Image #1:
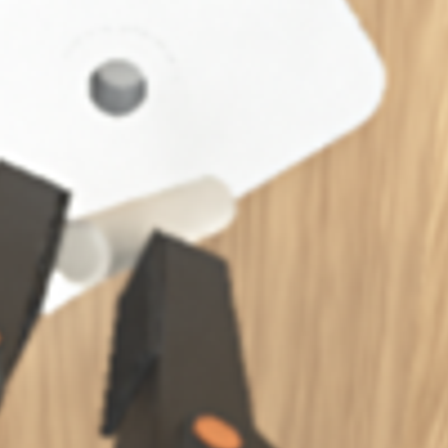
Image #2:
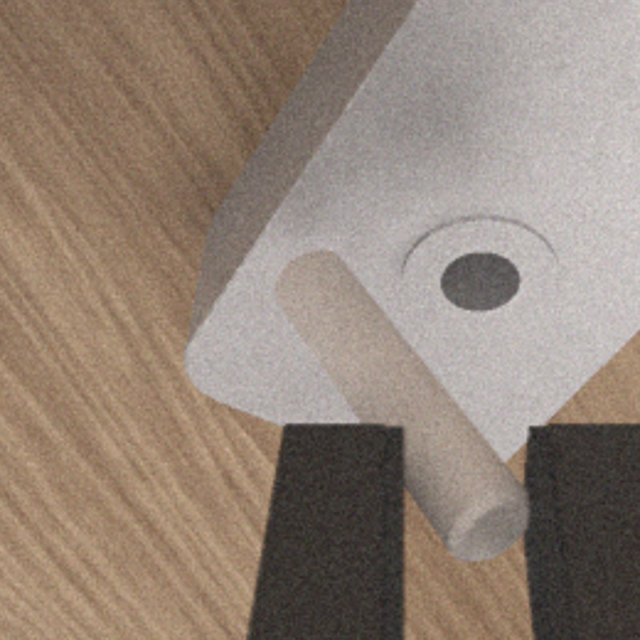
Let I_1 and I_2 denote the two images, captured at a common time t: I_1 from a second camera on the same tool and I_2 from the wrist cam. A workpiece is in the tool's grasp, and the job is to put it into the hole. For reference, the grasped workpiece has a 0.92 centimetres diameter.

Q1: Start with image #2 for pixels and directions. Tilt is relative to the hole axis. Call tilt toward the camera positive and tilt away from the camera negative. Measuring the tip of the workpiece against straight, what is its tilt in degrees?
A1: -4°
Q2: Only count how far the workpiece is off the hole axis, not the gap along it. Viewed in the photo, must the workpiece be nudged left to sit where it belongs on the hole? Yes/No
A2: No
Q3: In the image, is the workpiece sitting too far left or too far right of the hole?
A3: Left
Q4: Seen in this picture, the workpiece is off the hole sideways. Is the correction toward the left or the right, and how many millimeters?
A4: Toward the right, 21 mm
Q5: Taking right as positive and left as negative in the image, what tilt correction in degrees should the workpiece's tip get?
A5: 27°
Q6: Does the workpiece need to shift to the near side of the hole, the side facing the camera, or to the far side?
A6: far
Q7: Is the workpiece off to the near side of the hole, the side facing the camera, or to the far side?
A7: near
